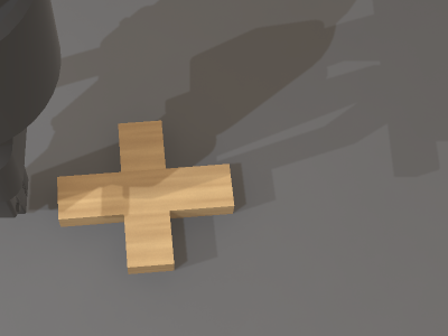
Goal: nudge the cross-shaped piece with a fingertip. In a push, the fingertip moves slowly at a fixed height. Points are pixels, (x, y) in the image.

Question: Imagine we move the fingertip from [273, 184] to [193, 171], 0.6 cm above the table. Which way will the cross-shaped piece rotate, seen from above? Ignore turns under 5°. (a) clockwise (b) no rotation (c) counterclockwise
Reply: c
